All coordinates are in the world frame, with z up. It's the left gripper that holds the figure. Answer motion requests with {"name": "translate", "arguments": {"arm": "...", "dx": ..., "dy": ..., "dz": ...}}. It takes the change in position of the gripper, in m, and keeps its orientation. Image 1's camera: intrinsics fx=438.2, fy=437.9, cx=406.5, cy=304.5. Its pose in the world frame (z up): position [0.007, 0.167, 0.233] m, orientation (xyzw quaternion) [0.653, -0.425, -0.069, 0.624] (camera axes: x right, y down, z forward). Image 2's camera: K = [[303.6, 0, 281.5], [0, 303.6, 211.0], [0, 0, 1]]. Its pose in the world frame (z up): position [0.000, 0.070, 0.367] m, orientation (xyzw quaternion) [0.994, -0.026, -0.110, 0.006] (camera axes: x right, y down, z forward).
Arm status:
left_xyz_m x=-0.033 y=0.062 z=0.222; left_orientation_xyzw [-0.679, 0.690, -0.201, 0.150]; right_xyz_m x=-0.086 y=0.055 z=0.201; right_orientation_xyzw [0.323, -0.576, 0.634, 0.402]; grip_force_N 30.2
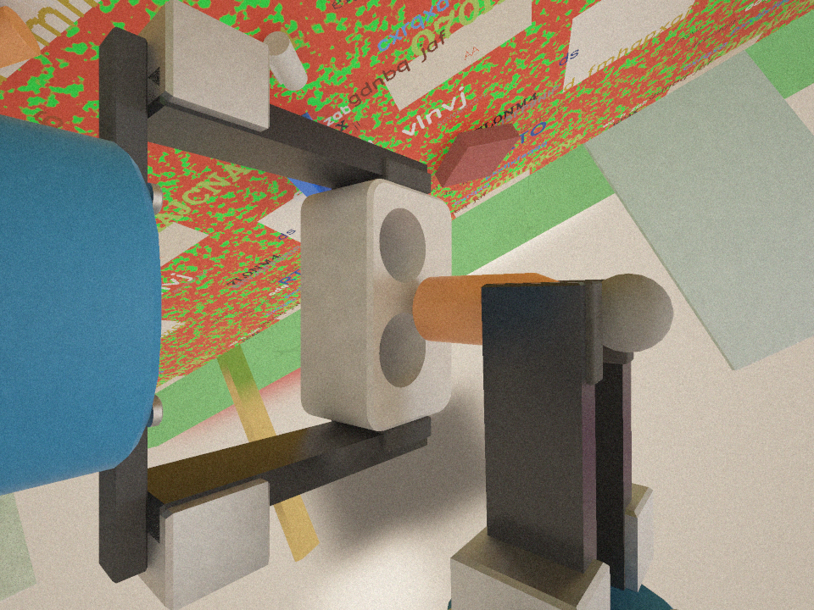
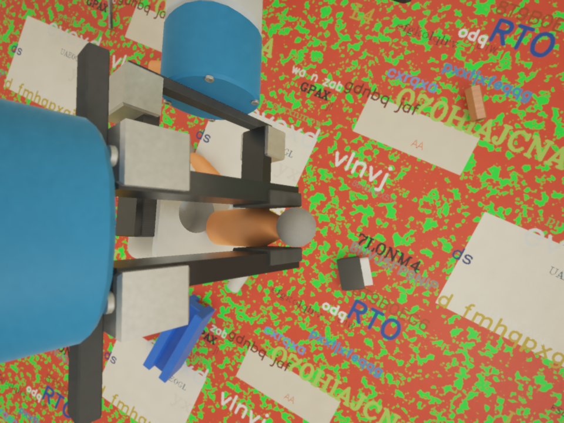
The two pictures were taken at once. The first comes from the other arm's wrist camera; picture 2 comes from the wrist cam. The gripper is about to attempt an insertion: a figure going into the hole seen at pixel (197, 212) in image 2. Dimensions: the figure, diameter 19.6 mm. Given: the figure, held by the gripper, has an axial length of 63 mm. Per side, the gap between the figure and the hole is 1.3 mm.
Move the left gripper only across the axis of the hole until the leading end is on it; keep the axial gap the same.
{"name": "translate", "arguments": {"arm": "left", "dx": -0.005, "dy": 0.009, "dz": 0.010}}

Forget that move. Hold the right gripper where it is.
{"name": "translate", "arguments": {"arm": "right", "dx": 0.000, "dy": 0.000, "dz": 0.000}}
